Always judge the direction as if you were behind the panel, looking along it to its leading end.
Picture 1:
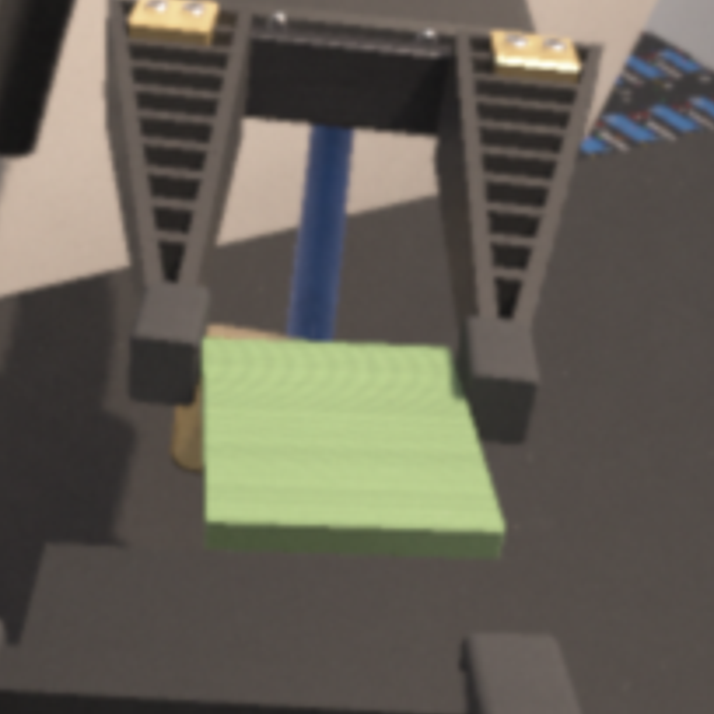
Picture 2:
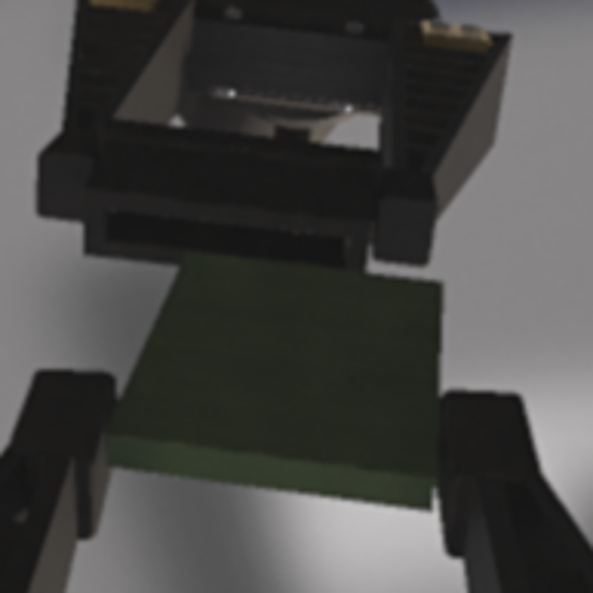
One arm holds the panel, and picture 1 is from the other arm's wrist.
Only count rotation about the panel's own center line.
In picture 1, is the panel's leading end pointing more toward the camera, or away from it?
Toward
